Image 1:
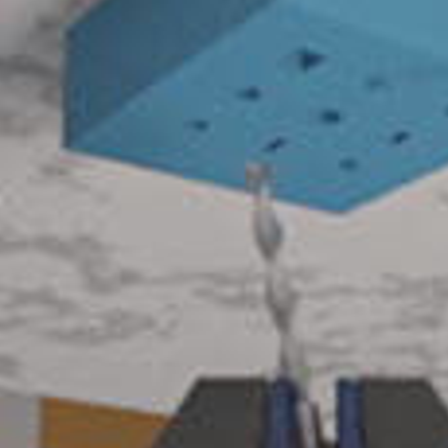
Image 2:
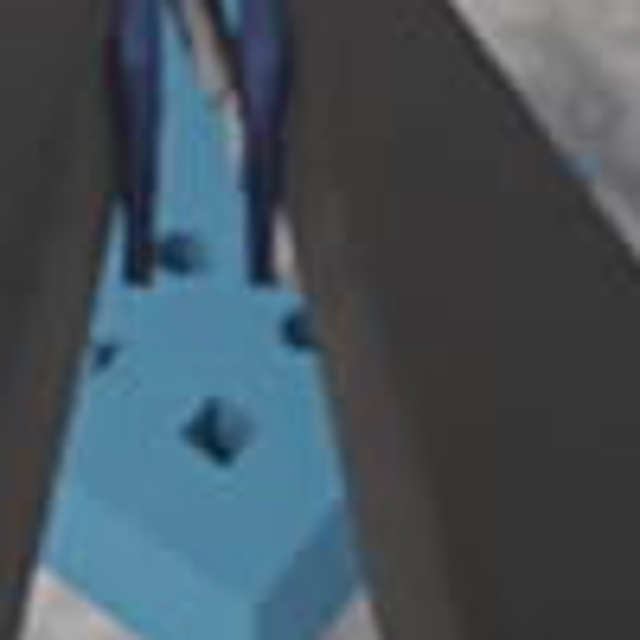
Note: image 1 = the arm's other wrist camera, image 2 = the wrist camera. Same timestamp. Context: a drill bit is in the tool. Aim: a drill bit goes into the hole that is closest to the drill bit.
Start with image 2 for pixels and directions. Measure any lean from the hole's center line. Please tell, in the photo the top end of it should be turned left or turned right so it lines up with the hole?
right
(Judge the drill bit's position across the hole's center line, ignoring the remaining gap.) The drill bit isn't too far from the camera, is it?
No, it isn't.
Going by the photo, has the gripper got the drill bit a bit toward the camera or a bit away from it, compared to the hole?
A bit toward the camera, 3 mm.
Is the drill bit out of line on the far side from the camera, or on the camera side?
On the camera side, 3 mm.
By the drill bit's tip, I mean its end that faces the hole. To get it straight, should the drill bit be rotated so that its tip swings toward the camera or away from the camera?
Toward the camera
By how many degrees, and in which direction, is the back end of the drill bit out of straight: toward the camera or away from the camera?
8°, toward the camera
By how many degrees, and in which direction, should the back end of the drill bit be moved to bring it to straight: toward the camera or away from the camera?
8°, away from the camera
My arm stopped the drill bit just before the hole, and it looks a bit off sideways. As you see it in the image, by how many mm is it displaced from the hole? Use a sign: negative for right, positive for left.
+1 mm
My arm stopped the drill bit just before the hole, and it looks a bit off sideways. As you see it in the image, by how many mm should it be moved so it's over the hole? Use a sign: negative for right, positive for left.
-1 mm
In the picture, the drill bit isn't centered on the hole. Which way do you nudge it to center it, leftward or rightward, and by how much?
Rightward, 1 mm
